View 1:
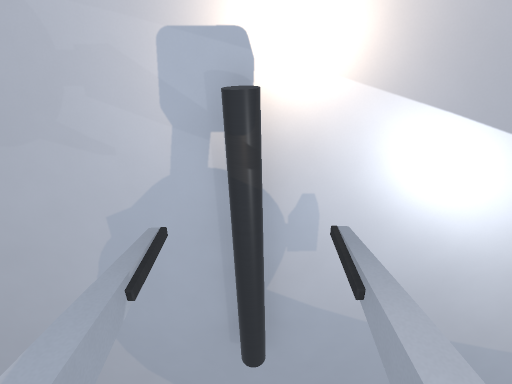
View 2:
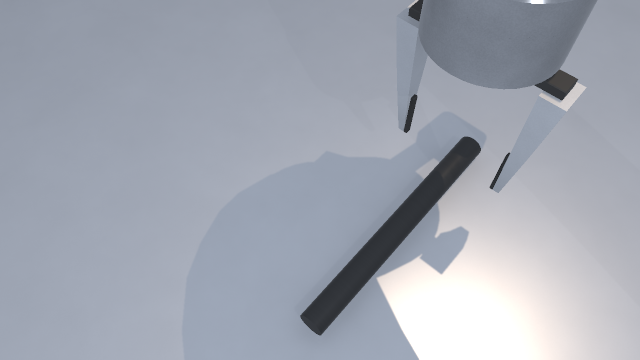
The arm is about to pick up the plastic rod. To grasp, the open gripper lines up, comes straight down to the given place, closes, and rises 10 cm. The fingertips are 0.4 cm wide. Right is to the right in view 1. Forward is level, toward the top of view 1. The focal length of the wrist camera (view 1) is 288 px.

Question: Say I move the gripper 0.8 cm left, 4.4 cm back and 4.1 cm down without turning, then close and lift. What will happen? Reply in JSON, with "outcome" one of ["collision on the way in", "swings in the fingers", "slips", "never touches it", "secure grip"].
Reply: {"outcome": "secure grip"}

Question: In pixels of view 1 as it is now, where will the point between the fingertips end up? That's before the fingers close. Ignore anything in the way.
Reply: [238, 255]

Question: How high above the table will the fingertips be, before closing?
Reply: 0.9 cm

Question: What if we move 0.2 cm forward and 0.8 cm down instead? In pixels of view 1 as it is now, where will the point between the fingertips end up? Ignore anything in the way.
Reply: [249, 216]
